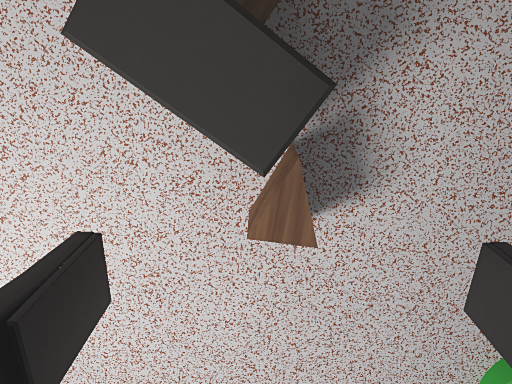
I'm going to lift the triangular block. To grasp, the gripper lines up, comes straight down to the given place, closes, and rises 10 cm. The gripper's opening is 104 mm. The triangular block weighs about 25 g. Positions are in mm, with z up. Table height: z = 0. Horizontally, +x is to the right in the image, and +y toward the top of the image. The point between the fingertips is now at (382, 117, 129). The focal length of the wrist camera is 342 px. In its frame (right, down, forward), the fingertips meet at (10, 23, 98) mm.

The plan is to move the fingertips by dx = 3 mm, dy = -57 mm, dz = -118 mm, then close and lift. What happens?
The fingers miss it, and close on air.

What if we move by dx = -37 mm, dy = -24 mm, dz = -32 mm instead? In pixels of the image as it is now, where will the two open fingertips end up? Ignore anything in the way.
(56, 274) and (317, 281)

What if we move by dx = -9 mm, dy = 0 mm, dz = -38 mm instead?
(124, 213) and (391, 220)

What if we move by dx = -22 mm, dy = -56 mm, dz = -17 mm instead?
(90, 365) and (357, 372)

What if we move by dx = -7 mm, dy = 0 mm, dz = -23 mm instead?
(115, 231) and (414, 239)
